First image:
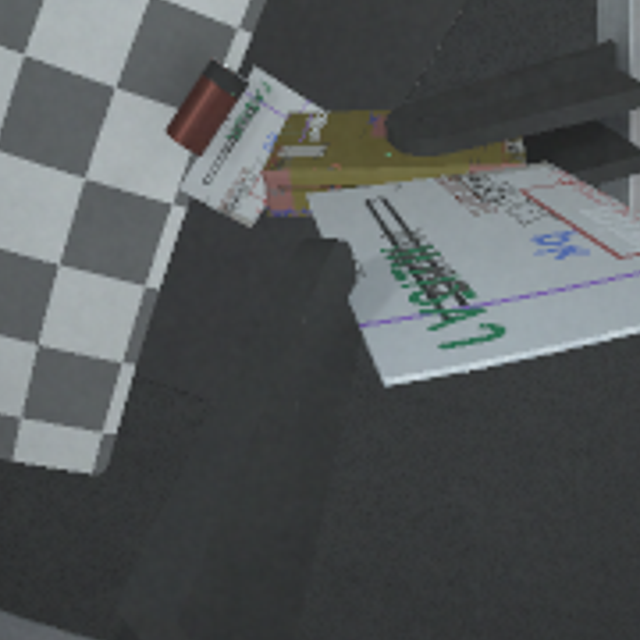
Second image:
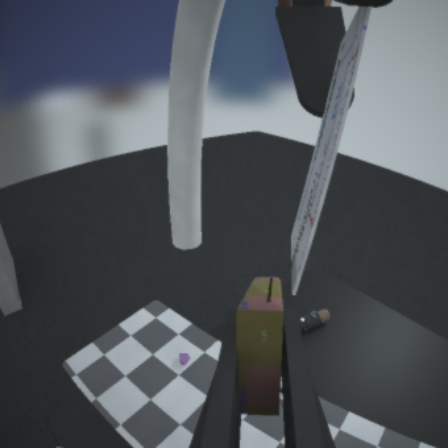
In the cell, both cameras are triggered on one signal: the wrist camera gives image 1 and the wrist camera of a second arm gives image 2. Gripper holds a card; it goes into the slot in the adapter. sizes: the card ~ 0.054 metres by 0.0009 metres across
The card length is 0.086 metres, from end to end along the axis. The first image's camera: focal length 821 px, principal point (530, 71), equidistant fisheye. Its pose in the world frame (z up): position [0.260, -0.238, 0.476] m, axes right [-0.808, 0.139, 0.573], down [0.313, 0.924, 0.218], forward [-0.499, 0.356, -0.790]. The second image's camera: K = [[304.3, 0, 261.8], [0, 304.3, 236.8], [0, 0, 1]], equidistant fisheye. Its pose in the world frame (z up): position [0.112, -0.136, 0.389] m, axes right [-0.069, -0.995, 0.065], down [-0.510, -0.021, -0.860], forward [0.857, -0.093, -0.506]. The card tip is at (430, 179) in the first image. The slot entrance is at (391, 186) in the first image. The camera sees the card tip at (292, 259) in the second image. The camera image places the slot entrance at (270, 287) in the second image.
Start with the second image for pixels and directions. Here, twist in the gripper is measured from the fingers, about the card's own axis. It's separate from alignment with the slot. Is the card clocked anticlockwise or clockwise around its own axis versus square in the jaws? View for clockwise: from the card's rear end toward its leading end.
Anticlockwise

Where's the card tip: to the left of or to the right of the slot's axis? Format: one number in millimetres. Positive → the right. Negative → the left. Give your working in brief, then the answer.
Leading end at (292, 259), slot at (270, 287)
Gap along the axis ≈ 11.5 mm
Pushed straight in, it lands at (291, 292)
Its miss has a component of 21.5 px to the right
Scale that way ≈ 2.76 px/mm
Offset = 21.5 / 2.76 = 7.8 mm
Answer: 7.8

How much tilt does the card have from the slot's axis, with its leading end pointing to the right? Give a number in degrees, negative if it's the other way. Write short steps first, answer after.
Leading end at (292, 259)
50 mm back along its center line: (331, 114)
If it were straight, that would be at (293, 119)
The difference has a component of 34.0 px to the right
At about 2.93 px/mm, that's 34.0 / 2.93 = 11.6 mm
Its rear end leans asin(11.6 / 50) = 13° that way, so its leading end points to the left
Answer: -13

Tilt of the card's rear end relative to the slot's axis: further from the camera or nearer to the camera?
Nearer

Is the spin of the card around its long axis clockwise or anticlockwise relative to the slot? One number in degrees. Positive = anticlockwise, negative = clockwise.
0

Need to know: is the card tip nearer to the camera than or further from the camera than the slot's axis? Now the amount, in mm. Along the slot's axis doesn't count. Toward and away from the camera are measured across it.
9.7 mm nearer

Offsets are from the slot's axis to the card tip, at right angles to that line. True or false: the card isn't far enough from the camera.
True
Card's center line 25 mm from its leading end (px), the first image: (462, 210)
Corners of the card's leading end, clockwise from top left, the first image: (312, 192), (540, 162), (540, 166), (313, 196)
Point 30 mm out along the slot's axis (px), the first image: (381, 257)
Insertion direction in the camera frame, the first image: [-0.08, -0.35, 0.93]
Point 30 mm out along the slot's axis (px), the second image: (271, 207)
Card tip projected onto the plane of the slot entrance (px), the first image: (431, 156)
